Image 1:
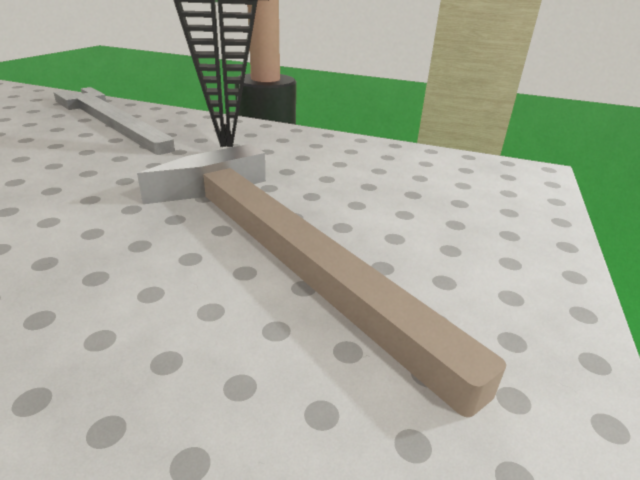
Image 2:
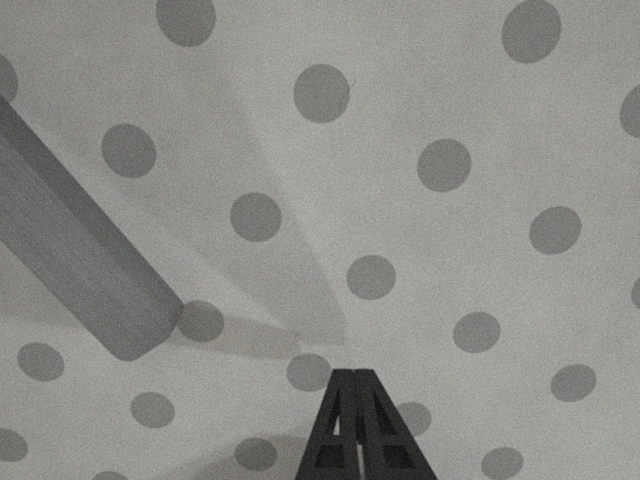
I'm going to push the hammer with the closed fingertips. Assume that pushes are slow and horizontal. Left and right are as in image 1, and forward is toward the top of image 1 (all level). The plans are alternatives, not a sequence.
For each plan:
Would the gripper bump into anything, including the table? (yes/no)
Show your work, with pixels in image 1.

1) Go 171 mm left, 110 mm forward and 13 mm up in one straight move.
Path of the gripper's tip: [226, 145] to [94, 95]
Height above the table: 11 mm to 24 mm
Nothing is in the way.
Answer: no

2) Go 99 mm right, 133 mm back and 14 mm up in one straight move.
Path of the gripper's tip: [226, 145] to [335, 197]
Height above the table: 11 mm to 25 mm
After 37 mm, a finger hits the hammer at [249, 143].
Answer: yes
